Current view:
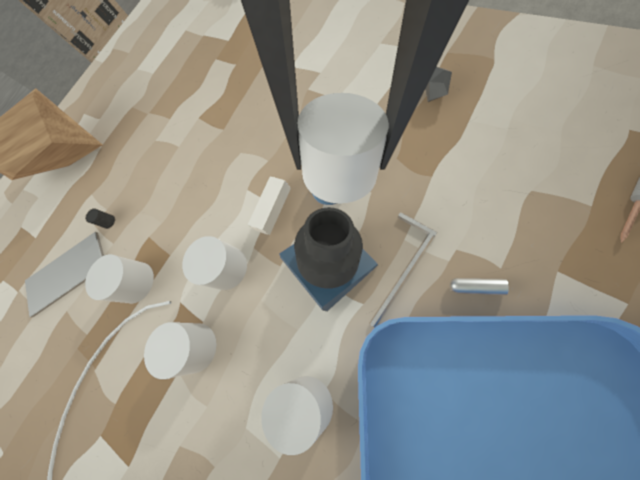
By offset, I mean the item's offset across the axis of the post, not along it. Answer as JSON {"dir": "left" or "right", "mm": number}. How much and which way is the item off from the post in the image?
{"dir": "right", "mm": 4.2}
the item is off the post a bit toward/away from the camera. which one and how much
away, 7.5 mm
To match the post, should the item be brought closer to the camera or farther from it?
Closer
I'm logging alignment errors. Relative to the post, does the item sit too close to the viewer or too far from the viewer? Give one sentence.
It sits too far from the viewer.
